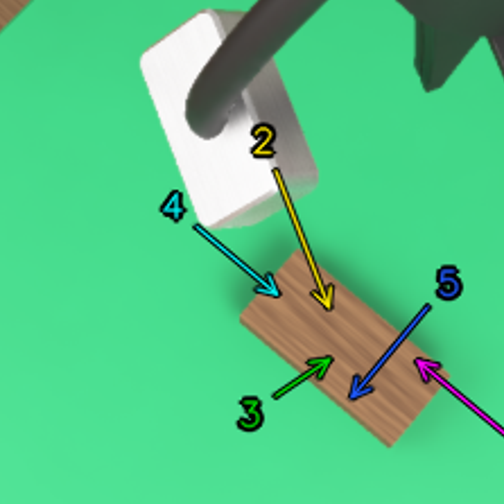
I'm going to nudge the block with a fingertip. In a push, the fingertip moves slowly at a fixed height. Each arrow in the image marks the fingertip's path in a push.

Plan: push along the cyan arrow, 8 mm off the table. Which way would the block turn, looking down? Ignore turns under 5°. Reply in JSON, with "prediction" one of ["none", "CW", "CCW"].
{"prediction": "none"}
